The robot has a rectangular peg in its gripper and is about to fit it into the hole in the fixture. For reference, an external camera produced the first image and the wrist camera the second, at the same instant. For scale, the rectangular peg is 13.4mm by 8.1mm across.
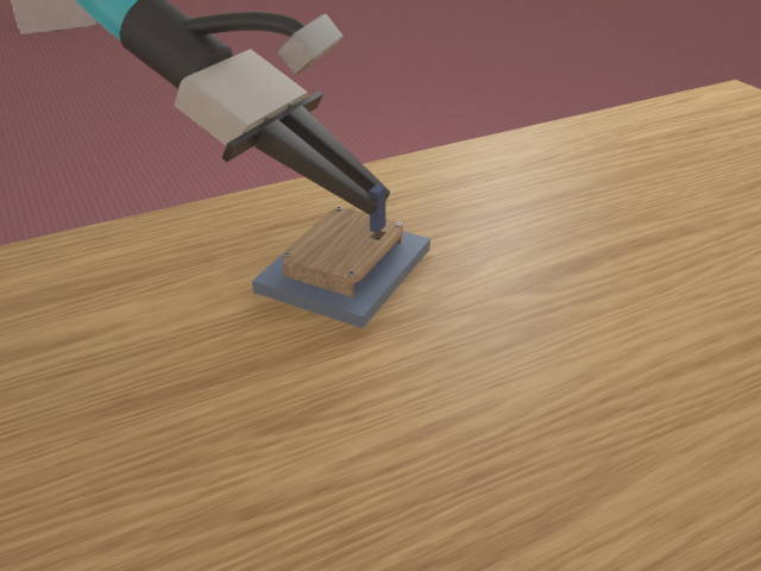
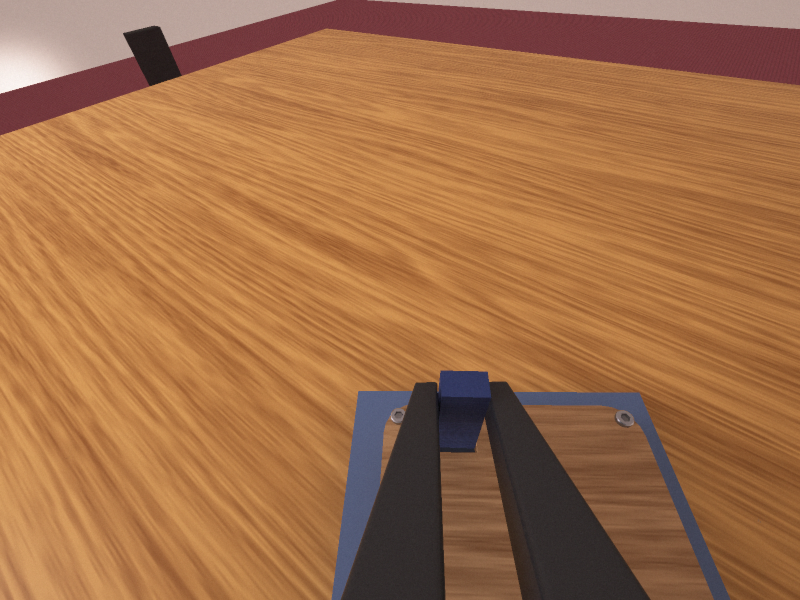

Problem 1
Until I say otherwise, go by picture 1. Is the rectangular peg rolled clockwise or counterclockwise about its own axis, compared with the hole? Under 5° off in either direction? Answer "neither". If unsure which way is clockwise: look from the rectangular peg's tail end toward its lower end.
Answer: neither
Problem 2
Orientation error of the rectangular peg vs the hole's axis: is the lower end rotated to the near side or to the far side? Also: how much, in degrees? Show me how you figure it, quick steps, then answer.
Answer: If it were straight, the rectangular peg would be seen about 59° from end-on
It's seen about 58° from end-on
Its tail end leans 59 - 58 = 1° to the near side, so its lower end points to the far side
So: Far side, 1°
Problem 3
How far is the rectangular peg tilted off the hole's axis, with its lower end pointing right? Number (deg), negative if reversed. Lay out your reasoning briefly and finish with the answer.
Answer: Lower end at (378, 228)
30 mm back along its center line: (377, 196)
If it were straight, that would be at (378, 196)
The difference has a component of 0.7 px left
At about 1.25 px/mm, that's 0.7 / 1.25 = 0.6 mm
Its tail end leans asin(0.6 / 30) = 1° that way, so its lower end points right
So: 1
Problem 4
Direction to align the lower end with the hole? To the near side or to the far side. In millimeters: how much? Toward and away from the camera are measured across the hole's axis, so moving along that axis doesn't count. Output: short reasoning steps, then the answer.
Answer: Picture 1: lower end at (378, 228), hole at (378, 234)
Picture 2: lower end at (454, 436), hole at (456, 440)
Let g be the gap along the axis, d the offset away from picture 1's camera, and s the offset to the right in picture 1
s ≈ -0.2 mm
In picture 1 it looks 5.5 mm out along the axis: 0.85 g + 0.52 d = 5.5
In picture 2 it looks 1.2 mm out along the axis: 0.38 g - 0.57 d + 0.73 s = 1.2
Solving: g = 5.6 mm, d = 1.4 mm
So: Near side, 1.4 mm
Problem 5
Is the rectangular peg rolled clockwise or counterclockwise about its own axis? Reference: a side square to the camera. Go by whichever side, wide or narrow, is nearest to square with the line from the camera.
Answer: Clockwise
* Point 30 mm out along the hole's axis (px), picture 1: (378, 203)
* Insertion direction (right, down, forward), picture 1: [-0.01, 0.82, 0.58]
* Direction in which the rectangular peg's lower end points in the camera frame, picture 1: [0.01, 0.80, 0.60]
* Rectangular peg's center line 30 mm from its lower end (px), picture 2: (462, 395)
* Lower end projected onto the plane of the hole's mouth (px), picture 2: (453, 442)
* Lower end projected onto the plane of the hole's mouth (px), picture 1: (377, 234)
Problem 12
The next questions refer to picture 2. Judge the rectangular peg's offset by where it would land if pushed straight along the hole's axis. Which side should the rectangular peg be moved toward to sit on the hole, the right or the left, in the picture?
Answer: right
